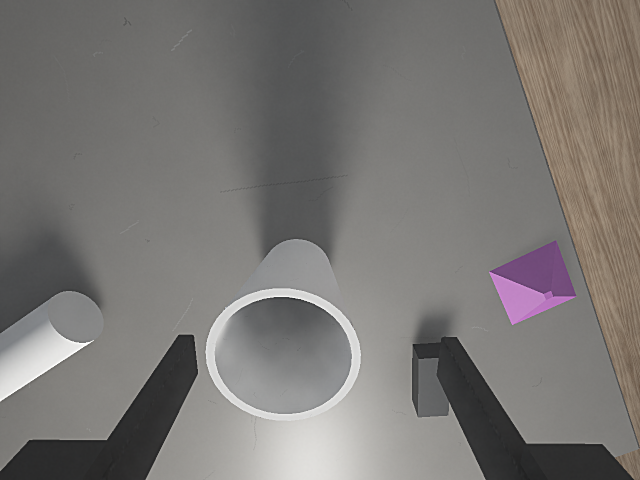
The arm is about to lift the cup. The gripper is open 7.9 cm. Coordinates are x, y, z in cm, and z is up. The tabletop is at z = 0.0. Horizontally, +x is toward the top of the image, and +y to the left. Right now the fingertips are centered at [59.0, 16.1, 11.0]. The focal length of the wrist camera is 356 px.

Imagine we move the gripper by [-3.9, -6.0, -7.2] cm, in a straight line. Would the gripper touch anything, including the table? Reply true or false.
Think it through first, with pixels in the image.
Path of the gripper's tip: [317, 353] to [425, 336]
Height above the table: 11.0 cm to 3.8 cm
After 7.2 cm, a finger hits the cup at [322, 353].
Answer: true
